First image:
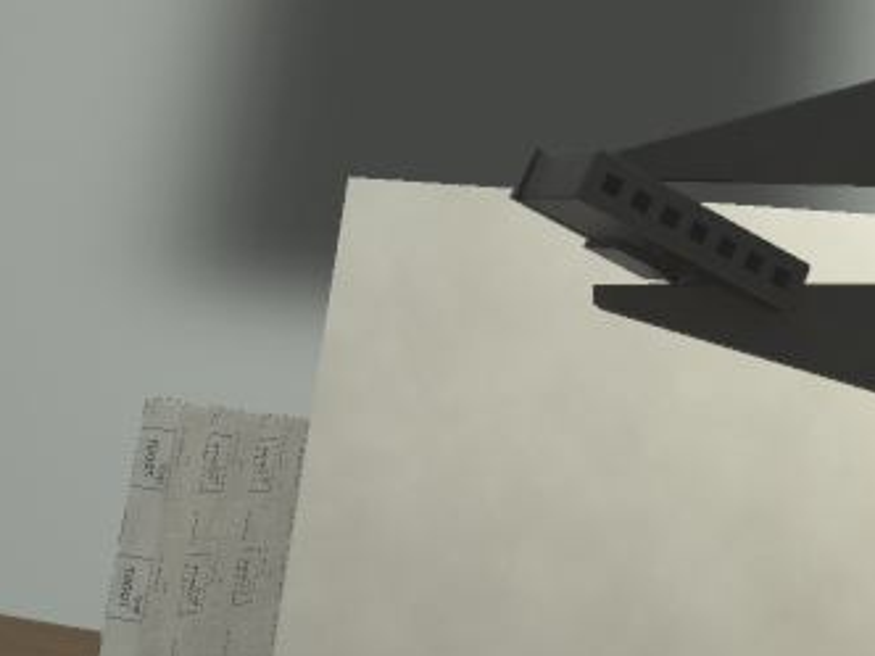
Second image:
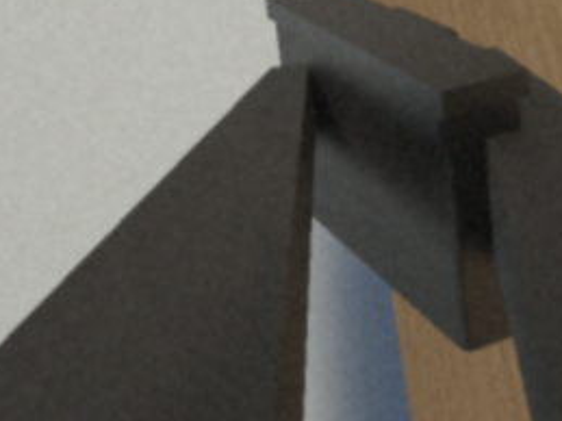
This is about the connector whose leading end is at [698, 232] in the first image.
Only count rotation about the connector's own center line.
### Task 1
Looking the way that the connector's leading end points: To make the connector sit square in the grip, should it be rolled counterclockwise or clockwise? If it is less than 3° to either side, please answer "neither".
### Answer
clockwise
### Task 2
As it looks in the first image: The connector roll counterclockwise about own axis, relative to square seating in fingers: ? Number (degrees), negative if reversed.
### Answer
-25
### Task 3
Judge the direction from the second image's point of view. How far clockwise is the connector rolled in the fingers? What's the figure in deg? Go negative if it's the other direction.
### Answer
-25
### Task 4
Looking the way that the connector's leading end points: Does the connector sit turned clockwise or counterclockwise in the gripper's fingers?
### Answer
counterclockwise
